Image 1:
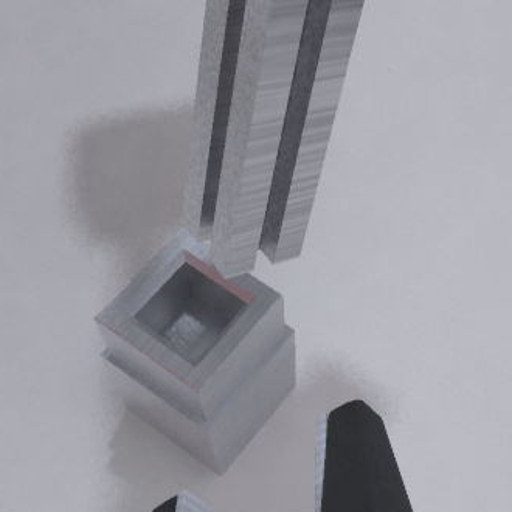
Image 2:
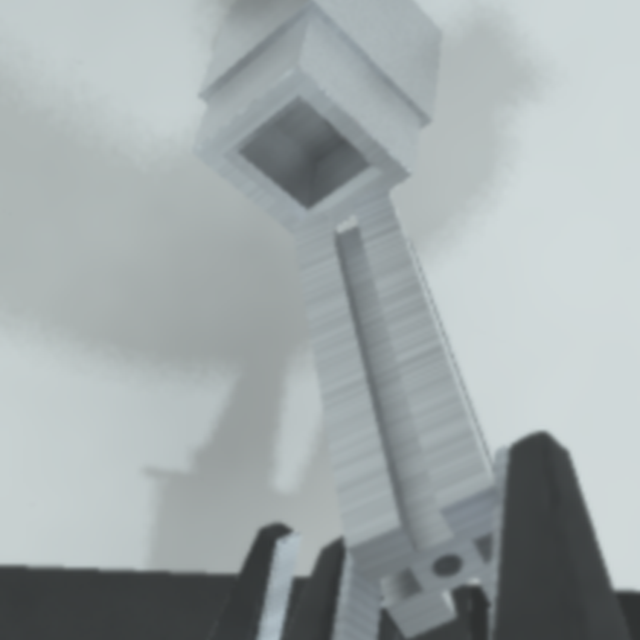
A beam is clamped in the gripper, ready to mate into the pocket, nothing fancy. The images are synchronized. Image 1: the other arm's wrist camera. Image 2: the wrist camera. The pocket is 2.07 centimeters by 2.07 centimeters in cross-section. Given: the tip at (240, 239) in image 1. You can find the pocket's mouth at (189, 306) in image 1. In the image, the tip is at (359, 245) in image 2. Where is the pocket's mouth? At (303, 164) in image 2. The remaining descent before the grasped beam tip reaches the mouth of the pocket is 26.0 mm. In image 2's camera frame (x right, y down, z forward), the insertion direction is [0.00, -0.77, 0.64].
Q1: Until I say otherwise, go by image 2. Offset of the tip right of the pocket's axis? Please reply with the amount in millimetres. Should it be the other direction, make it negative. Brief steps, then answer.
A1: Tip at (359, 245), pocket at (303, 164)
Gap along the axis ≈ 26.0 mm
Pushed straight in, it lands at (372, 166)
Its miss has a component of 68.4 px right
Scale that way ≈ 4.69 px/mm
Offset = 68.4 / 4.69 = 14.6 mm
So: 14.6

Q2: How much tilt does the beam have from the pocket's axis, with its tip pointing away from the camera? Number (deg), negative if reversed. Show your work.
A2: Tip at (359, 245)
50 mm back along its center line: (398, 385)
If it were straight, that would be at (327, 441)
The difference has a component of 54.3 px towards the camera
At about 3.75 px/mm, that's 54.3 / 3.75 = 14.5 mm
Its tail end leans asin(14.5 / 50) = 17° that way, so its tip points away from the camera
So: 17

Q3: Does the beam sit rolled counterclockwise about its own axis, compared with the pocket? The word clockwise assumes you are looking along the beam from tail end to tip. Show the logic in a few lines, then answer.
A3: Across its tip, its midline runs from (314, 265) to (404, 226)
Matched to the pocket, that would run from (325, 278) to (394, 212)
So it's rolled about 21° clockwise
So: no

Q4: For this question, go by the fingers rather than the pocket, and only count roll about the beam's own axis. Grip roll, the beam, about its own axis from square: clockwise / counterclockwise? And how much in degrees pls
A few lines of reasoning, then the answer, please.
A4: Across its tip, its midline runs from (314, 265) to (404, 226)
Square in the fingers, that would run from (324, 278) to (395, 212)
So it's rolled about 21° clockwise
So: 21 deg clockwise
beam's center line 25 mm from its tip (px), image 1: (257, 149)
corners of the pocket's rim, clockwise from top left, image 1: (184, 257), (246, 299), (194, 357), (131, 313)
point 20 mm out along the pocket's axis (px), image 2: (289, 224)
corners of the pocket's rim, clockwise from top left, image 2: (235, 157), (300, 106), (370, 171), (306, 216)
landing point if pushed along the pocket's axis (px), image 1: (247, 295)

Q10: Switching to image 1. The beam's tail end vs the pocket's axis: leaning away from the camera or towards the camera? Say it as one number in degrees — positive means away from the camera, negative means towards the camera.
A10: 14
